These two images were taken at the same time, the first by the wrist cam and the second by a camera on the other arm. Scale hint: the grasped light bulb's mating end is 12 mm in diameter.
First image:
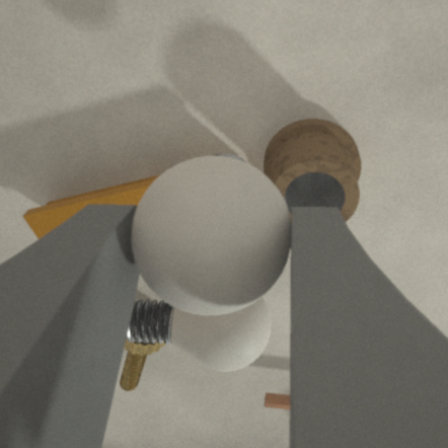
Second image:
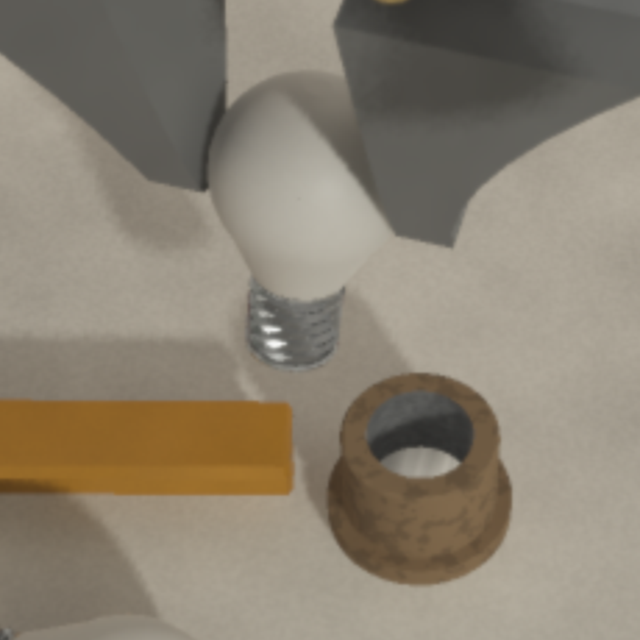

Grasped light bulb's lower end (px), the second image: [290, 344]
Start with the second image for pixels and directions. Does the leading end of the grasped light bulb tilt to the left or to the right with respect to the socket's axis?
Left
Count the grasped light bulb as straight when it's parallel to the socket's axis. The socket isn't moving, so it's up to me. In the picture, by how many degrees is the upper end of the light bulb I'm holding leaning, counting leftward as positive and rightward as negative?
-7.5°
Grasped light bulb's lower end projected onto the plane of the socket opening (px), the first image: [227, 171]
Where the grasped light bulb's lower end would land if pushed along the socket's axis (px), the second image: [292, 361]
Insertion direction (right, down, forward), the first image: [-0.01, -0.51, 0.86]
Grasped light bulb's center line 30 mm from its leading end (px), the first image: [211, 244]
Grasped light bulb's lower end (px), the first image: [225, 179]
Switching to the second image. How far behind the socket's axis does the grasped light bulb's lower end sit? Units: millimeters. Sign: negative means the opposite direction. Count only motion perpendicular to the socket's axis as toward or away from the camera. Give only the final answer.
+12.3
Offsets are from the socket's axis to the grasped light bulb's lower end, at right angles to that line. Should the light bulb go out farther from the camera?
No
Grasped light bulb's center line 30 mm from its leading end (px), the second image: [312, 147]
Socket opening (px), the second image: [420, 433]
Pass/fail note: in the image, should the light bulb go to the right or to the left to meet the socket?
To the right
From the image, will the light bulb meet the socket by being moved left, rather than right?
No
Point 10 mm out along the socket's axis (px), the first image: [317, 225]
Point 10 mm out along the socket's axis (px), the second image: [420, 384]
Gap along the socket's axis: 3.4 mm
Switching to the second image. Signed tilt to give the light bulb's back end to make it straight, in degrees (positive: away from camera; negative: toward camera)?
-10.9°
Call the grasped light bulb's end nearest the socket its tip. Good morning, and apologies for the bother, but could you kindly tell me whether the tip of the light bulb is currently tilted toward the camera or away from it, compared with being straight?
Toward
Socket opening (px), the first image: [314, 198]
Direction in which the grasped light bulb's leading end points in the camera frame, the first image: [-0.07, -0.31, 0.95]
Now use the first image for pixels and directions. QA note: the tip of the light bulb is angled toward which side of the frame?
Left
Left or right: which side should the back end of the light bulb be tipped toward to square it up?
Left
